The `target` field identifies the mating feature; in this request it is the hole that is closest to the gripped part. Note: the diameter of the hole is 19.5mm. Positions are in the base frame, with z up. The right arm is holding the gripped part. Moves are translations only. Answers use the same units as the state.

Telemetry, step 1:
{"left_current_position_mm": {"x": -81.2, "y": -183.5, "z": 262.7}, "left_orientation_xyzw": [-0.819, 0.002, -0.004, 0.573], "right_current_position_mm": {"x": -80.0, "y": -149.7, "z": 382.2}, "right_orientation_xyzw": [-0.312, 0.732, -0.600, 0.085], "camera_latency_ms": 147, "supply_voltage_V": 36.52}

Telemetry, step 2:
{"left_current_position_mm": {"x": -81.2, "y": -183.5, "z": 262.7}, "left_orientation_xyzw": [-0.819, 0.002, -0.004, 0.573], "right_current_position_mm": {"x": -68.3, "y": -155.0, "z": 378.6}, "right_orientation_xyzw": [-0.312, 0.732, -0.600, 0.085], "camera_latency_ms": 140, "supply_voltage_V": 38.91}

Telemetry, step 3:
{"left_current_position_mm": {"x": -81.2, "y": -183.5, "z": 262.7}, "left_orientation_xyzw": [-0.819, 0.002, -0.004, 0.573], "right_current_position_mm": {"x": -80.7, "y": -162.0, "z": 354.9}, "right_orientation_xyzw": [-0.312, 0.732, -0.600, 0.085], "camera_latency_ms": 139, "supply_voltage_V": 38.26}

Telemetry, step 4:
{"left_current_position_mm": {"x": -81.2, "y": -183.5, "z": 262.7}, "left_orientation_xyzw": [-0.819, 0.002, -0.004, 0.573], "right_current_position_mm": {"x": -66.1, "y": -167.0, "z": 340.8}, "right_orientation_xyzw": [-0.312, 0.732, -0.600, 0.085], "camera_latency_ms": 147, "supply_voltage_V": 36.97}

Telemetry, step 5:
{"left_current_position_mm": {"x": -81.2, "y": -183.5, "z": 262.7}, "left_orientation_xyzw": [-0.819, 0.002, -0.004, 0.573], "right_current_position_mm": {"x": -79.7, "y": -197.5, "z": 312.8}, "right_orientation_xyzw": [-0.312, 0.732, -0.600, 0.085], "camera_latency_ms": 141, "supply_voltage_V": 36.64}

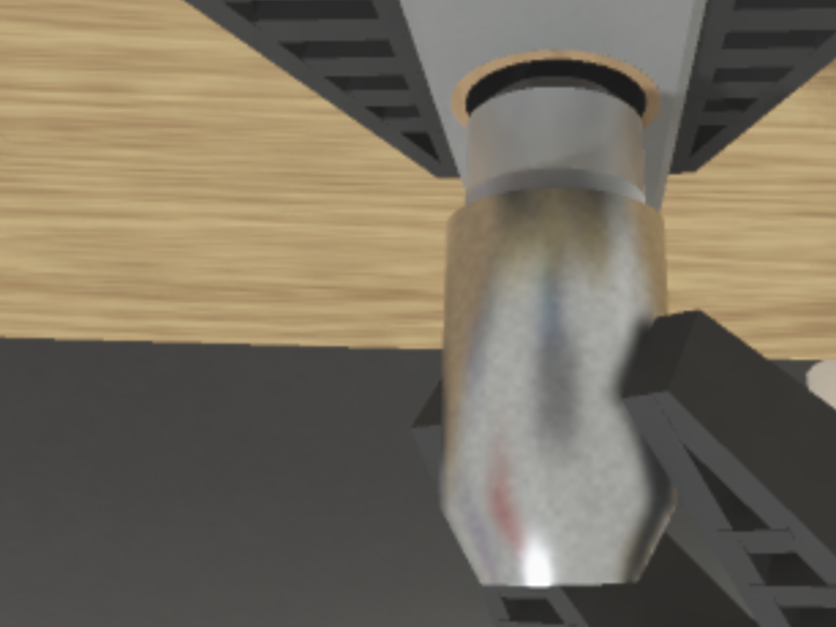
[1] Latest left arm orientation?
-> [-0.819, 0.002, -0.004, 0.573]

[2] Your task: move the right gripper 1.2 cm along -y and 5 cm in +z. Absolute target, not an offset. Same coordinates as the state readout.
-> {"x": -79.7, "y": -209.5, "z": 362.8}

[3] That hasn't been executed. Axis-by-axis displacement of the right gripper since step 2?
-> {"x": -11.4, "y": -42.5, "z": -65.8}
